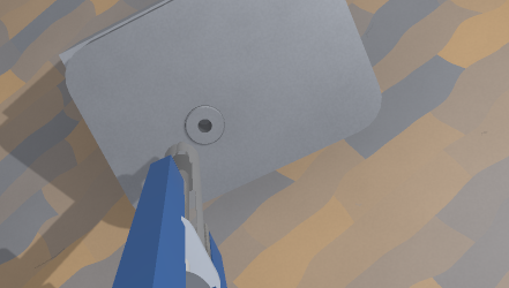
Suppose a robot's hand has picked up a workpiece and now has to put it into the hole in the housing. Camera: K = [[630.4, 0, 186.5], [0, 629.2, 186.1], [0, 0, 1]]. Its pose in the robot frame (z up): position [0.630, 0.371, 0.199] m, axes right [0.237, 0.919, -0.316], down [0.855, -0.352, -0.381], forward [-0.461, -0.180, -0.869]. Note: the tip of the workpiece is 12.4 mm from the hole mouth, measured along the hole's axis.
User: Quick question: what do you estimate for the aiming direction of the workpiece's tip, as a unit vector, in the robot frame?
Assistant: [-0.71, -0.06, -0.70]
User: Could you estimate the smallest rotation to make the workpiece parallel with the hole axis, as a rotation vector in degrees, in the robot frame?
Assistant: [0, 0, 0]
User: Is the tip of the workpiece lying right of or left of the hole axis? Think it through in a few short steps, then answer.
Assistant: Tip at [182, 146], hole at [205, 125]
Gap along the axis ≈ 12.4 mm
Pushed straight in, it lands at [182, 136]
Its miss has a component of 22.6 px left
Scale that way ≈ 3.12 px/mm
Offset = 22.6 / 3.12 = 7.2 mm
Answer: left
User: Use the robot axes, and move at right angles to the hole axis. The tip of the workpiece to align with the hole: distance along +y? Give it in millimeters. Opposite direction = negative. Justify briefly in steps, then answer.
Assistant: Move right ≈ 7.2 mm, along [0.24, 0.92, -0.32]
Move down in the image ≈ -3.5 mm, along [0.66, -0.39, -0.64]
y: 7.2 × 0.92 + -3.5 × -0.39 = 8.0 mm
Answer: 8.0
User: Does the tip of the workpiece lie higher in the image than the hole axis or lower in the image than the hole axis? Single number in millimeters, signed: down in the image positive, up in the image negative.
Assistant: 3.5
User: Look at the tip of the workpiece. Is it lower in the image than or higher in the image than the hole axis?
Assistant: lower
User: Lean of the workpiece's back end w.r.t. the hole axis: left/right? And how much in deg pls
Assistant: 0°
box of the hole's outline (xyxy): [197, 118, 212, 132]
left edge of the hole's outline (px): [197, 125]
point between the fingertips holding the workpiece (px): [186, 207]
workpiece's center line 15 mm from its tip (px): [181, 160]
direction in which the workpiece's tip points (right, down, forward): [0.00, -0.32, 0.95]
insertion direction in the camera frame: [0.00, -0.32, 0.95]
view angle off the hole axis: 14°
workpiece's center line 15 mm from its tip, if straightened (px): [181, 160]
